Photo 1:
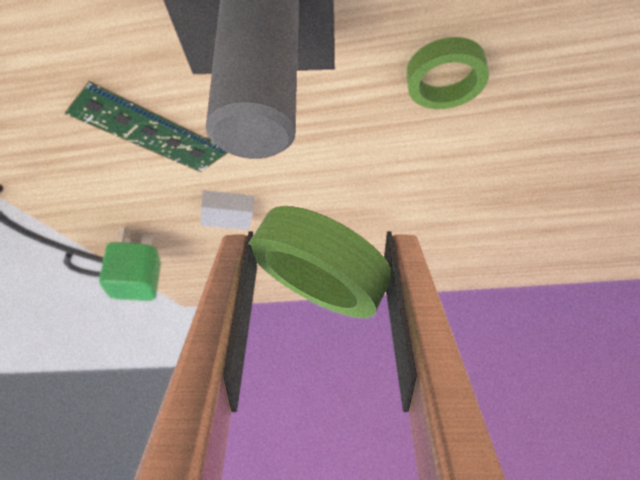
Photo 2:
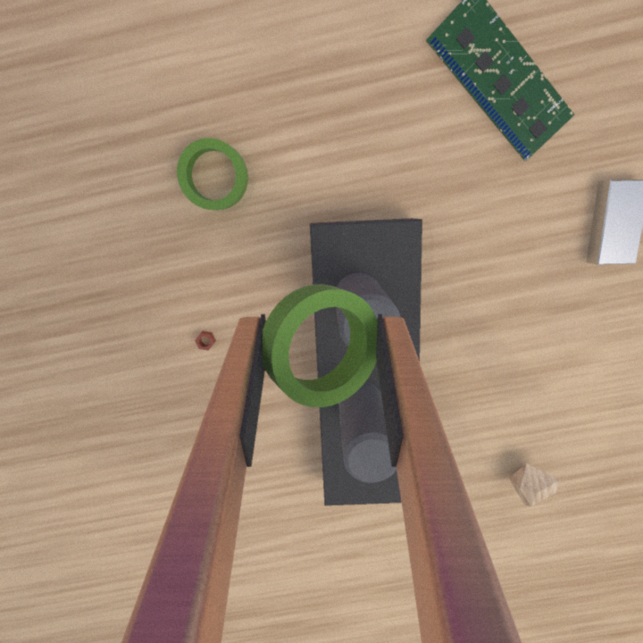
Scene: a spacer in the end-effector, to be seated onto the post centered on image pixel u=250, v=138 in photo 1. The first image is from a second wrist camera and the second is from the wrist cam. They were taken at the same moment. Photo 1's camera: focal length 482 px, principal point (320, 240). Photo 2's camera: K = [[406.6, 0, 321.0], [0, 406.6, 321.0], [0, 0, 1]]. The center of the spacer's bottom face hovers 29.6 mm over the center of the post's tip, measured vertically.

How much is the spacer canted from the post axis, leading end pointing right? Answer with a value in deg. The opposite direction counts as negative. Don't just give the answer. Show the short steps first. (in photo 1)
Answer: Leading end at (328, 248)
10 mm back along its center line: (309, 282)
If it were straight, that would be at (328, 287)
The difference has a component of 19.4 px left
At about 4.23 px/mm, that's 19.4 / 4.23 = 4.6 mm
Its rear end leans asin(4.6 / 10) = 27° that way, so its leading end points right
Answer: 27
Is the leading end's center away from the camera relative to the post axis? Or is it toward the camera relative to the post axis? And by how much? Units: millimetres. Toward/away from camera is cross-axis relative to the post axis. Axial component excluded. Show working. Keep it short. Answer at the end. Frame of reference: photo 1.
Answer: Photo 1: leading end at (328, 248), post at (250, 138)
Photo 2: leading end at (314, 340), post at (370, 326)
Let g be the gap along the axis, d the offset away from photo 1's camera, and s the offset to the right in photo 1
s ≈ 20.3 mm
In photo 1 it looks 24.4 mm out along the axis: 0.81 g + 0.58 d - 0.06 s = 24.4
In photo 2 it looks -2.2 mm out along the axis: 0.3 g - 0.85 d - 0.44 s = -2.2
Solving: g = 29.8 mm, d = 2.6 mm
Answer: Away, 2.6 mm
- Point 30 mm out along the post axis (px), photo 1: (243, 243)
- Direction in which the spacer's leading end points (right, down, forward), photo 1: [0.46, -0.81, 0.36]
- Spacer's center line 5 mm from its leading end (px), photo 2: (322, 345)
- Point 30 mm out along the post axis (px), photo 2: (382, 353)
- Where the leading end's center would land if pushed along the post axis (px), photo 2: (316, 315)
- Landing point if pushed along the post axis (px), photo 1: (327, 146)
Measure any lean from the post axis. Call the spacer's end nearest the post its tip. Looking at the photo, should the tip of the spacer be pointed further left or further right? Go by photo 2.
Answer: It should be pointed further right.
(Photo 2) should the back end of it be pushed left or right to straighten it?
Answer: left
